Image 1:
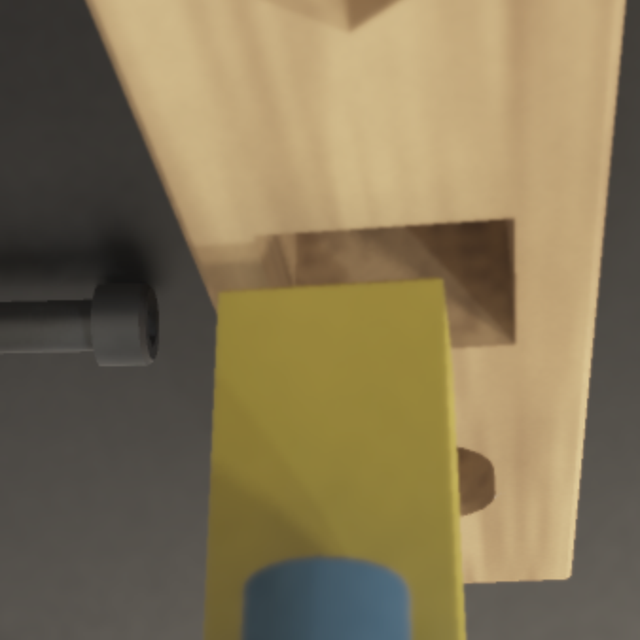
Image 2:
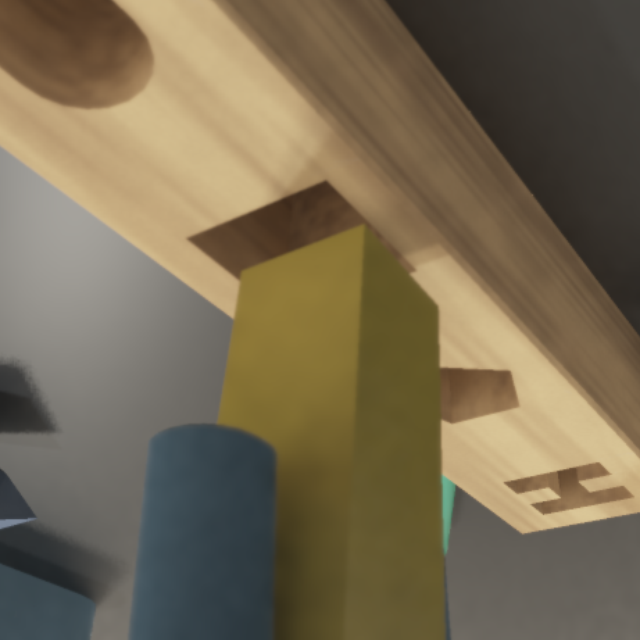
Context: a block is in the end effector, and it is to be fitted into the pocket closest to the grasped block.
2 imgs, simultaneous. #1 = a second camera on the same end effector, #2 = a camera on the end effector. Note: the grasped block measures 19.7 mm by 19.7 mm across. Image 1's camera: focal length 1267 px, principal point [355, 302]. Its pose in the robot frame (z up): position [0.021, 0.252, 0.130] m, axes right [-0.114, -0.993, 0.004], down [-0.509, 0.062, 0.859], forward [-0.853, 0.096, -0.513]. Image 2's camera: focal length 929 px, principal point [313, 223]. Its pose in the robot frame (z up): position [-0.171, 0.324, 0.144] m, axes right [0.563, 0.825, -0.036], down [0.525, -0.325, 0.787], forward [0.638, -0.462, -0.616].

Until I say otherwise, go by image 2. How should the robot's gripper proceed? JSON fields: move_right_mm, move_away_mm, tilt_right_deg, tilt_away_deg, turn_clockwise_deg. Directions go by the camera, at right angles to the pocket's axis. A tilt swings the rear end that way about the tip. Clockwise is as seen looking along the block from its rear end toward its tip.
{"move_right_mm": -5.5, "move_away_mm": 0.3, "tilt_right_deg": 2, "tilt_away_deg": 4, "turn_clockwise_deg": 0}

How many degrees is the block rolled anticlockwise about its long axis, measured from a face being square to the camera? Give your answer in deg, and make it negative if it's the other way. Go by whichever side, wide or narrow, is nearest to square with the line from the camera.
35.2
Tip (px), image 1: [343, 329]
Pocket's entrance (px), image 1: [394, 294]
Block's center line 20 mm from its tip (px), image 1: [344, 536]
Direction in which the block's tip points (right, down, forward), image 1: [-0.01, -0.89, 0.45]
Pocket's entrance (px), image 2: [303, 254]
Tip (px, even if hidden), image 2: [341, 286]
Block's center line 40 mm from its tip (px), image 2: [321, 575]
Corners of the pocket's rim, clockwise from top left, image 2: [185, 238], [326, 179], [417, 270], [284, 316]
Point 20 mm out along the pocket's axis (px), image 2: [296, 380]
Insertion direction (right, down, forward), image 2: [0.04, -0.79, 0.62]
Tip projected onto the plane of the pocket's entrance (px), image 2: [342, 255]
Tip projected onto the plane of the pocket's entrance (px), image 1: [343, 281]

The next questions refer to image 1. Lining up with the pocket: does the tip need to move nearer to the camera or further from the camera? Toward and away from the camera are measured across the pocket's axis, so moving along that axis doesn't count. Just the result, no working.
Further

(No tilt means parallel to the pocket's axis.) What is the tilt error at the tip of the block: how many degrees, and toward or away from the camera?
4.2° toward the camera
